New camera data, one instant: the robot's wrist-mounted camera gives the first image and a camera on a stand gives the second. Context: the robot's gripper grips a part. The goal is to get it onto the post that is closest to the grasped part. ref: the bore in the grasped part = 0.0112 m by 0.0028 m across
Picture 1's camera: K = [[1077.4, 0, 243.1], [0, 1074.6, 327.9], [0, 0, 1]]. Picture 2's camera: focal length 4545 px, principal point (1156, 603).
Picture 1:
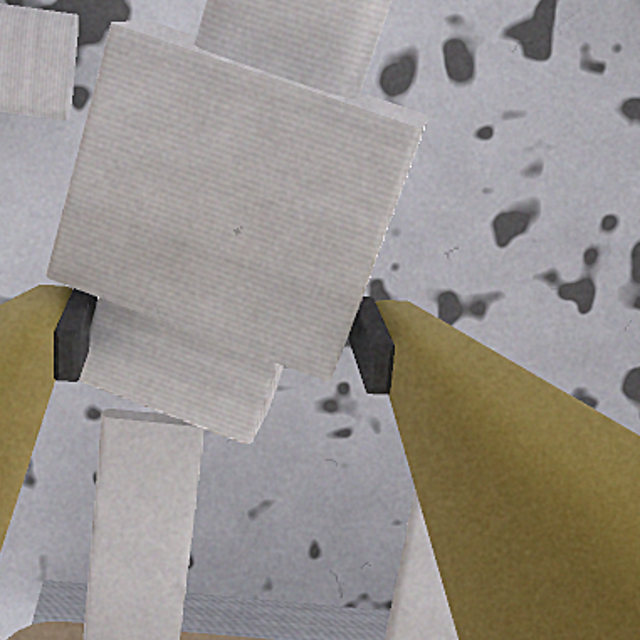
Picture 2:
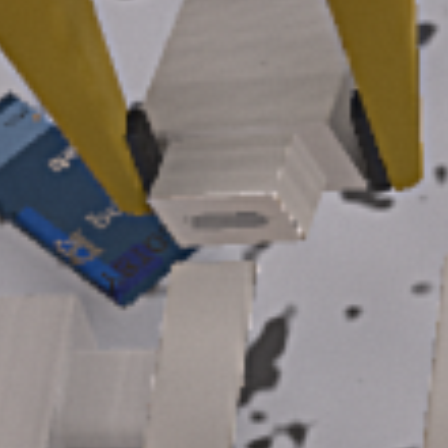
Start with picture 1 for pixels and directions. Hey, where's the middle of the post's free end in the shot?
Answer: (153, 417)
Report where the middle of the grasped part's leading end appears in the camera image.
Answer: (174, 396)
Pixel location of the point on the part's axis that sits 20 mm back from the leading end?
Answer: (234, 205)
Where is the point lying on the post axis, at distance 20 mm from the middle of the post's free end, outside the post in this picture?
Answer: (172, 228)
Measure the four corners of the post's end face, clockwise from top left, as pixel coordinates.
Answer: (103, 407), (204, 417), (204, 427), (101, 417)
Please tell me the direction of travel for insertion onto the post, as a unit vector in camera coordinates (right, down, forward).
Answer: [-0.12, 0.93, 0.34]
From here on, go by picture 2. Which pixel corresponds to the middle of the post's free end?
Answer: (214, 267)
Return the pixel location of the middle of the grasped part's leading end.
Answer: (226, 221)
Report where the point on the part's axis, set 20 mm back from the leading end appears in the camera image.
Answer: (273, 94)
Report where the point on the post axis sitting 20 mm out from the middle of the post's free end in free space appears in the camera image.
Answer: (233, 140)
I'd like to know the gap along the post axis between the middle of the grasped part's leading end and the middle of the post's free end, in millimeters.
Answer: 4
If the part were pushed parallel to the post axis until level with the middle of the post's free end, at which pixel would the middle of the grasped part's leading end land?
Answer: (222, 248)
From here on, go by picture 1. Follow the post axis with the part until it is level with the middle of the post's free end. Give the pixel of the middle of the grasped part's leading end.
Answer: (170, 435)
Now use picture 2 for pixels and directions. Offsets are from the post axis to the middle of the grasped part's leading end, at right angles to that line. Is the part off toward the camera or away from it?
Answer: toward
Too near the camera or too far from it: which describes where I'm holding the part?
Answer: Too near the camera.
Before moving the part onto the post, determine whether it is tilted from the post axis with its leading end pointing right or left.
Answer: Left
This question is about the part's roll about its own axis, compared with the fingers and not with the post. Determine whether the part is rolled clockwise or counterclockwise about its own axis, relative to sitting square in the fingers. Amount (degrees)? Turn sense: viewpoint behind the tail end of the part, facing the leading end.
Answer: 13° clockwise
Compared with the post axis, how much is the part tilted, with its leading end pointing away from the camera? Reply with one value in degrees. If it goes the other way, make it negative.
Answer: +4
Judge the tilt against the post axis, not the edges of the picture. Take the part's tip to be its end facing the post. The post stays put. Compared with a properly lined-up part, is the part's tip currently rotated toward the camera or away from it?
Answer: The tip is rotated 4° away from the camera.
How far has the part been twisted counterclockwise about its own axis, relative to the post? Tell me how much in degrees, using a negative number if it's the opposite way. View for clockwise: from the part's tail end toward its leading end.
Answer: -14
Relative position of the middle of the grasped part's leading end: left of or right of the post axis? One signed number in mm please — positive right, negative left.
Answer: +1
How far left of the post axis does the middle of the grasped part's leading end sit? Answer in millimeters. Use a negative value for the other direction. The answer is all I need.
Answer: -1
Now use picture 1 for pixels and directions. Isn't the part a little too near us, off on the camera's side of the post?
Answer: Yes
